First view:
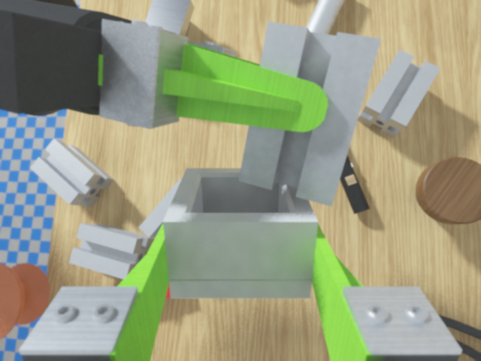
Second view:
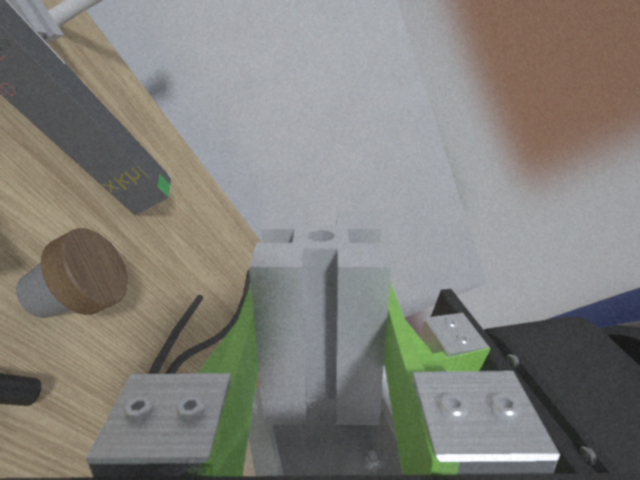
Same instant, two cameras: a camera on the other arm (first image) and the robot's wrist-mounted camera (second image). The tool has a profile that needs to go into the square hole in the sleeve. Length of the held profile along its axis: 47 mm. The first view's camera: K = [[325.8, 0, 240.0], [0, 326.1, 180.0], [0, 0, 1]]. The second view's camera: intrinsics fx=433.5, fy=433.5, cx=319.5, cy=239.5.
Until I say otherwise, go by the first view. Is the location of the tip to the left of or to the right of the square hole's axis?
Right
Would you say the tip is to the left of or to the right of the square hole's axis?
Right
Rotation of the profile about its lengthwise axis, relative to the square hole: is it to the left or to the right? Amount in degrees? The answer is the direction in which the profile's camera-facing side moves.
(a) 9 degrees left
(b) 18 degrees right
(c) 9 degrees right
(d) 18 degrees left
d
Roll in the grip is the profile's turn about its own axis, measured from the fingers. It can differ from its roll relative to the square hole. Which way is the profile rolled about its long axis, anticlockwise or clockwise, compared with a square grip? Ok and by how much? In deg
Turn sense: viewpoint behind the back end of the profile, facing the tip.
Clockwise, 1 degree
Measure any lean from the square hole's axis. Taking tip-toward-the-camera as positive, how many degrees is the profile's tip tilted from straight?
3 degrees
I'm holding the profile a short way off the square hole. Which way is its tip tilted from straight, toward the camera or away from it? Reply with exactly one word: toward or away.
toward
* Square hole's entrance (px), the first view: (240, 190)
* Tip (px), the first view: (291, 180)
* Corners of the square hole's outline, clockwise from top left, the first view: (201, 174), (279, 174), (291, 210), (189, 210)
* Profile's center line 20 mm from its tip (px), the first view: (304, 124)
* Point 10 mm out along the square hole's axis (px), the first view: (240, 163)
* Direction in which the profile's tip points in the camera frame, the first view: [-0.17, 0.93, 0.34]
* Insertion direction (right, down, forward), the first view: [0.00, 0.92, 0.38]
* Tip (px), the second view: (322, 382)
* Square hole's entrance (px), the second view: (340, 447)
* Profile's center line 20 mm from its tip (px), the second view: (321, 326)
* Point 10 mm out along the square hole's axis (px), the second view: (344, 425)
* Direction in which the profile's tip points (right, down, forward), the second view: [0.01, 0.90, 0.45]
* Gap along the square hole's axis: 4 mm
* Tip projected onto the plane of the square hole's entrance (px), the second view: (320, 390)
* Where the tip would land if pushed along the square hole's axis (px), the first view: (290, 190)
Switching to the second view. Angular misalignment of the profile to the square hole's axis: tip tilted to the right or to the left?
Right
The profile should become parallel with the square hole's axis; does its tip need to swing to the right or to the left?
Left
